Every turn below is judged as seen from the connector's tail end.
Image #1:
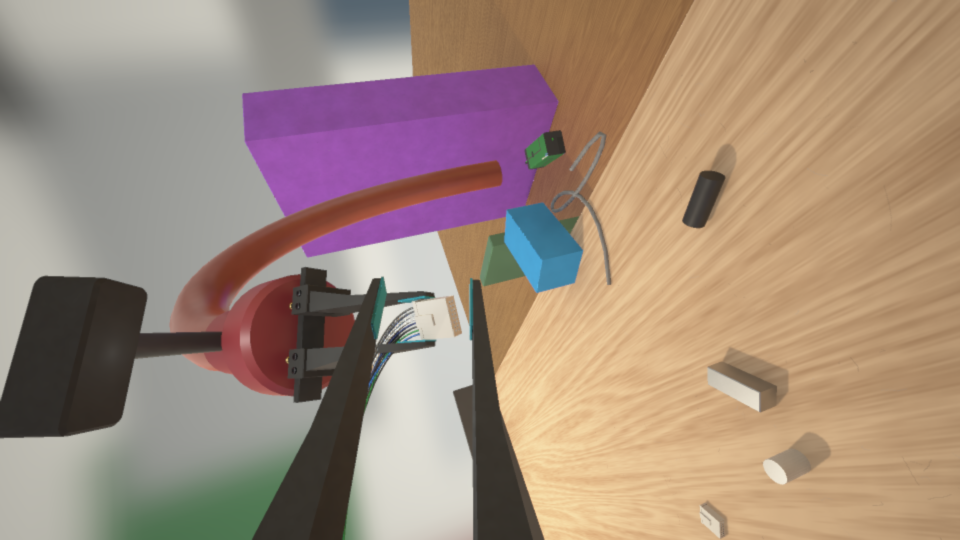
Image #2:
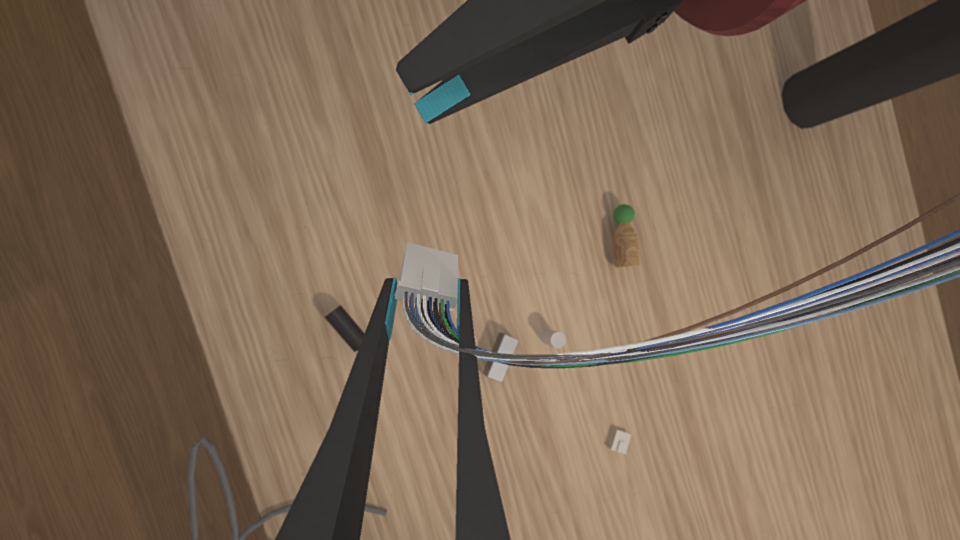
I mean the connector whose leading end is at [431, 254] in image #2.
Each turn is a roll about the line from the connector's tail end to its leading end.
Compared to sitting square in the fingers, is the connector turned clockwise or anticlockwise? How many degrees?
Clockwise, 18°
